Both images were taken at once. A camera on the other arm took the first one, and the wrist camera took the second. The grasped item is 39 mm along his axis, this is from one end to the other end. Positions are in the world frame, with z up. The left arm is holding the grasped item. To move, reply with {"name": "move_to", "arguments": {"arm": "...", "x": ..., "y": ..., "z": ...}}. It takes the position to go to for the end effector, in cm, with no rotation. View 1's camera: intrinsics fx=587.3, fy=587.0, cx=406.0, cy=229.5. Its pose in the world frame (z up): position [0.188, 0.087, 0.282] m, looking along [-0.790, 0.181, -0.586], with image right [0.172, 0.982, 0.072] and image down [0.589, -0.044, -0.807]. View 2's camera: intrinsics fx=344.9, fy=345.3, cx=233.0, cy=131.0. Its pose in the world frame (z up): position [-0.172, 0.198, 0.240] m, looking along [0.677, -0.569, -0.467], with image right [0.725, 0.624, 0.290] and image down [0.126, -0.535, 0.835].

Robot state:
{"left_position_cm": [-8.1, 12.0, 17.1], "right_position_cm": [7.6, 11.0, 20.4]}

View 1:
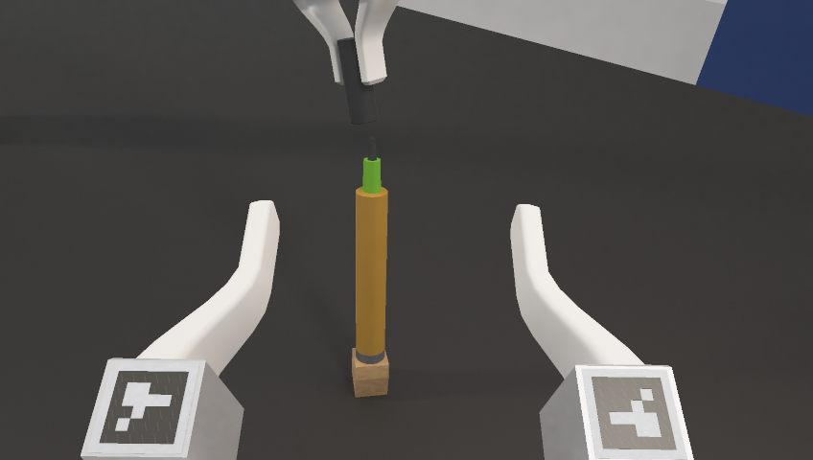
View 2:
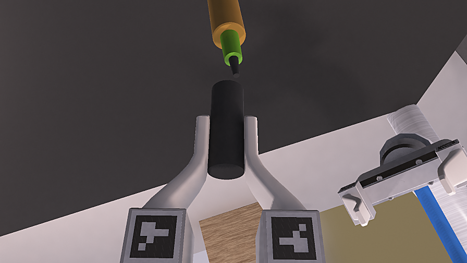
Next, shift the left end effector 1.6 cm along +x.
{"name": "move_to", "arguments": {"arm": "left", "x": -6.5, "y": 12.0, "z": 17.1}}
